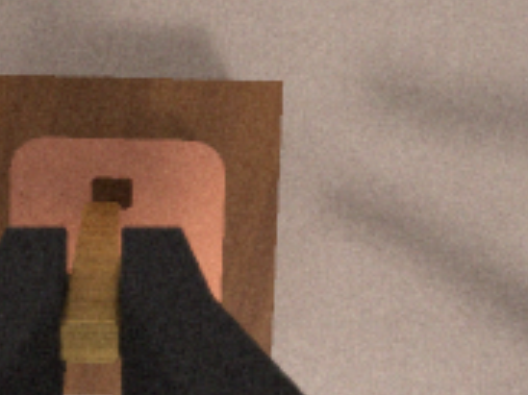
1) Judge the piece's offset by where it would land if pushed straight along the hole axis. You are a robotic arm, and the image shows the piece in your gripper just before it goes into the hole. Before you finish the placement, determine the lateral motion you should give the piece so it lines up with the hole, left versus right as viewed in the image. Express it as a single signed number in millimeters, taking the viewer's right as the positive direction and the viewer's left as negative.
+2.1 mm

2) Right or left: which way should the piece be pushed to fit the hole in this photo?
It should be pushed to the right.

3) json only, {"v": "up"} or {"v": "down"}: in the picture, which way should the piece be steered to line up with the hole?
{"v": "up"}

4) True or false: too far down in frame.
True

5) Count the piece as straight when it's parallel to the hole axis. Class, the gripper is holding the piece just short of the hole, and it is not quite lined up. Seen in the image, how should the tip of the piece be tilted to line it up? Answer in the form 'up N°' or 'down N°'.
down 9.9°

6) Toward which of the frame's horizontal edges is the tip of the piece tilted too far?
Toward the top edge
